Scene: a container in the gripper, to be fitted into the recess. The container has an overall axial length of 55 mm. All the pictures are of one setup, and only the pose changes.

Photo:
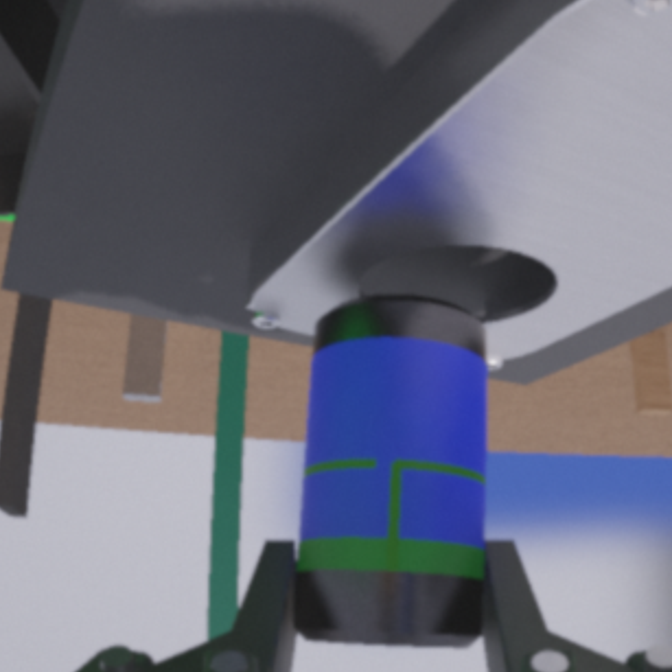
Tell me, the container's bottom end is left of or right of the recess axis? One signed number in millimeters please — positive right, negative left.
-9.9
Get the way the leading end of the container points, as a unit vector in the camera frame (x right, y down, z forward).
[0.04, -0.94, 0.34]

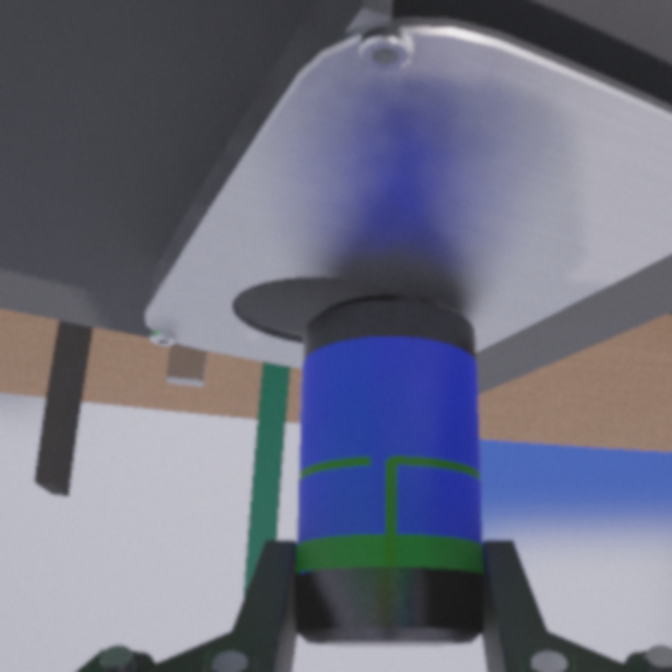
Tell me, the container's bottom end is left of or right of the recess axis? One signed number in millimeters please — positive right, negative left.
10.7
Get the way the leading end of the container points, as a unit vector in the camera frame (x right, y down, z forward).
[0.00, -0.93, 0.37]

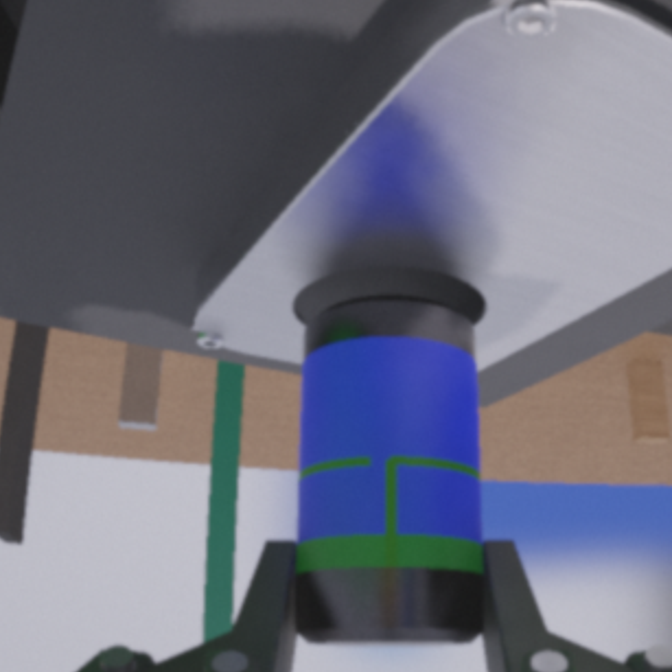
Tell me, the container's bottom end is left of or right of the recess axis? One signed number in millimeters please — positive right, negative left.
0.0
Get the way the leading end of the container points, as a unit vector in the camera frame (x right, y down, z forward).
[0.00, -0.93, 0.37]

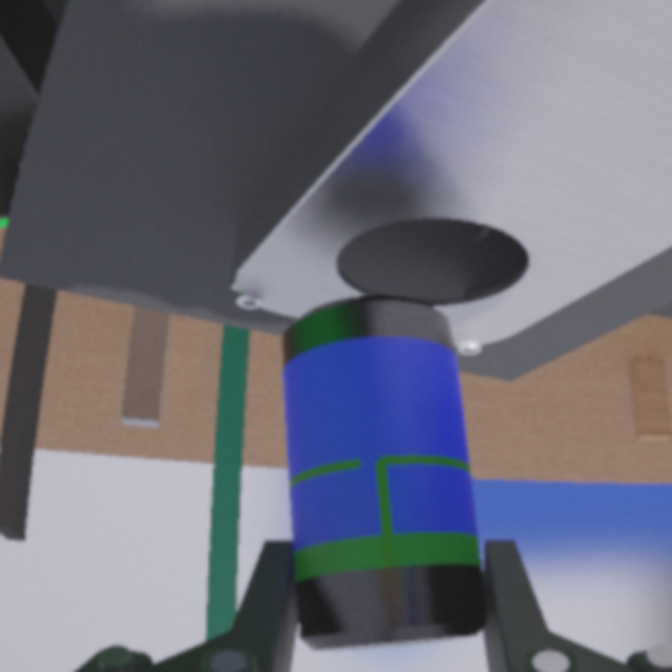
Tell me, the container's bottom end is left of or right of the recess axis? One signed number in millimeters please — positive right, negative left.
-11.9
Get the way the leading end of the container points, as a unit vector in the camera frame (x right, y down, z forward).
[-0.09, -0.92, 0.37]

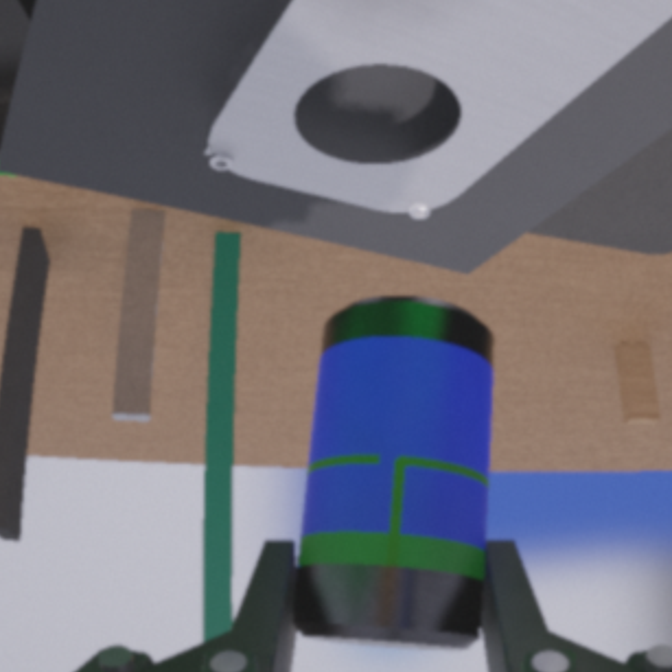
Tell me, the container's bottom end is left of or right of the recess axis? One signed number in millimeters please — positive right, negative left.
4.3
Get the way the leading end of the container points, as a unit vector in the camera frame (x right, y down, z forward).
[0.08, -0.92, 0.38]

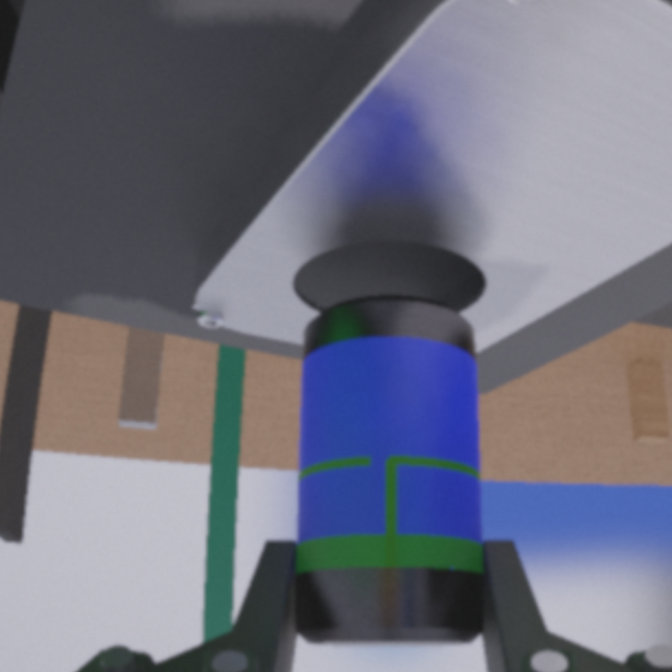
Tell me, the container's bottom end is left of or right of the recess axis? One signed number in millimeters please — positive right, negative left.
0.0
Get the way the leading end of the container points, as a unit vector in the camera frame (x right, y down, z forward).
[0.00, -0.93, 0.38]

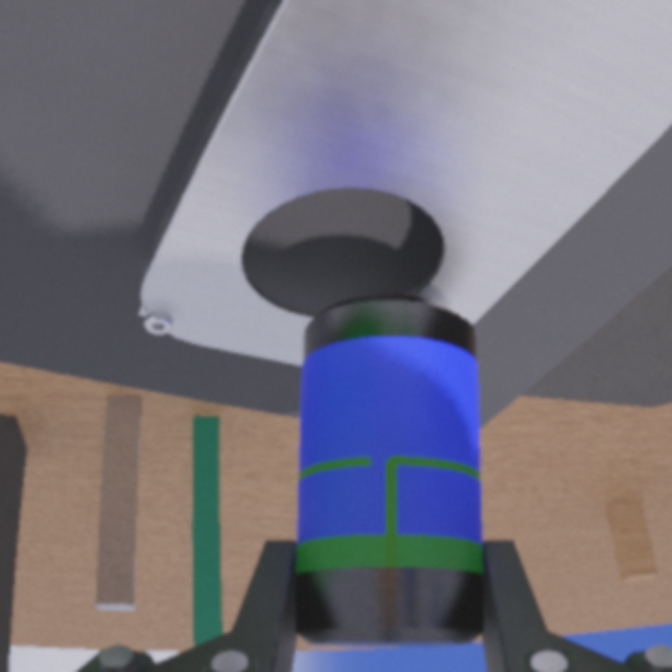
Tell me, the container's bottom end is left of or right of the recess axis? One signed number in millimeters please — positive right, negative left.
6.7
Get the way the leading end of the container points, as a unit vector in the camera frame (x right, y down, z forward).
[0.00, -0.93, 0.37]

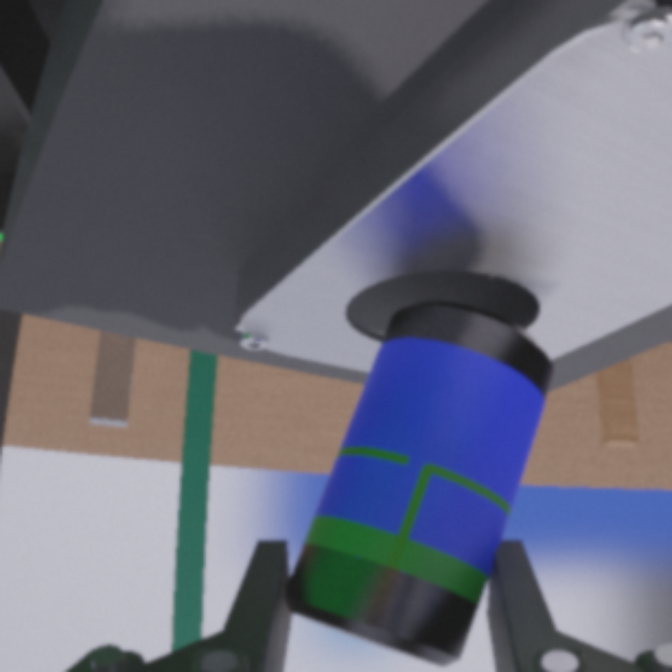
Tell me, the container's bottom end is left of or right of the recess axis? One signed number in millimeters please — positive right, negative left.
5.5
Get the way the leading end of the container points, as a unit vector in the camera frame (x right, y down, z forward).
[0.34, -0.87, 0.35]
